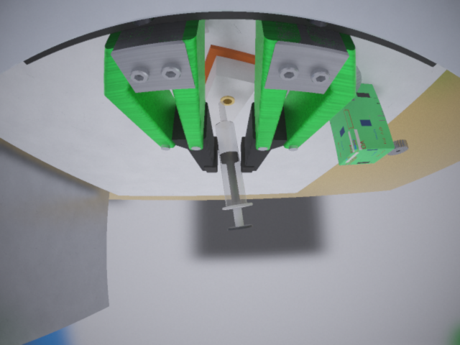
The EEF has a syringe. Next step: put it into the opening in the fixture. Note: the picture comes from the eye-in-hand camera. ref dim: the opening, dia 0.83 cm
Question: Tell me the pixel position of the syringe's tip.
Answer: (221, 102)
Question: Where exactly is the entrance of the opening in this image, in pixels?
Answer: (227, 101)
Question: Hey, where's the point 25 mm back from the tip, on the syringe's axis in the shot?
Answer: (225, 129)
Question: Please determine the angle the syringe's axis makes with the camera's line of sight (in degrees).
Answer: 59°
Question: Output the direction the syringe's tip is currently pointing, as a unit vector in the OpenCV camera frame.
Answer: [-0.14, -0.97, 0.20]
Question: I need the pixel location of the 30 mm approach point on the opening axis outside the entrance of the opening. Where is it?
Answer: (228, 130)
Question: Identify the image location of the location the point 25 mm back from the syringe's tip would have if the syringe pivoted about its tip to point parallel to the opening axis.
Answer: (221, 128)
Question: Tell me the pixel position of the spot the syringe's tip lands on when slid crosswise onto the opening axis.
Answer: (227, 110)
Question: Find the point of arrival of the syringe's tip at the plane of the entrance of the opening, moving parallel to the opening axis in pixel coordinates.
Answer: (221, 93)
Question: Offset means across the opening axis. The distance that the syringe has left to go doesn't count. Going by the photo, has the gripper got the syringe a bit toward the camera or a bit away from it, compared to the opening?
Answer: A bit toward the camera, 12 mm.
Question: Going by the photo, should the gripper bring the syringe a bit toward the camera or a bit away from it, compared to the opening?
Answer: A bit away from the camera, 12 mm.
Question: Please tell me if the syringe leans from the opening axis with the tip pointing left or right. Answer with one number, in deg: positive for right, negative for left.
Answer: -7
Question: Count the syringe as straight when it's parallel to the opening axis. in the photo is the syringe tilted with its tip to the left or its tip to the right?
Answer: left
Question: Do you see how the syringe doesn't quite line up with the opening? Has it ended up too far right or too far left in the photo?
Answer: It's ended up too far left.
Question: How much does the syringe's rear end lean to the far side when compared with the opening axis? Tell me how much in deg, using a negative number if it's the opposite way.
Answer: +5
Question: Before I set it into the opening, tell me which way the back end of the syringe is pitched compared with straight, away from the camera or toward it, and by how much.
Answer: Away from the camera by 5°
